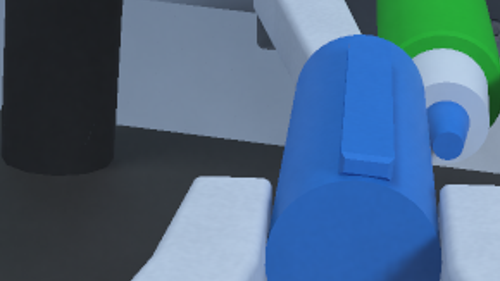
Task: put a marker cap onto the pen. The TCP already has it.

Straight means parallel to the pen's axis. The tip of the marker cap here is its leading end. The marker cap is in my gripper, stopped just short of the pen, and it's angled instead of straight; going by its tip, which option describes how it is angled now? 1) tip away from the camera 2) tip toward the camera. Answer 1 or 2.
1
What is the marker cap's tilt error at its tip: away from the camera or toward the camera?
The tip is off by 3° away from the camera.
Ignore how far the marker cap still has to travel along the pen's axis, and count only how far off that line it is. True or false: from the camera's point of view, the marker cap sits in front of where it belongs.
True
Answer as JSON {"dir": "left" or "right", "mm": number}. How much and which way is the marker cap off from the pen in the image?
{"dir": "left", "mm": 12.0}
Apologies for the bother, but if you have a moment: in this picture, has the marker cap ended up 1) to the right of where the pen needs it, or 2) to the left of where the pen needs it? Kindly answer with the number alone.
2
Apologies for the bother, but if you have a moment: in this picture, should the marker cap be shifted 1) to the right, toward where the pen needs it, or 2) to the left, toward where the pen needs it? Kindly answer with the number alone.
1
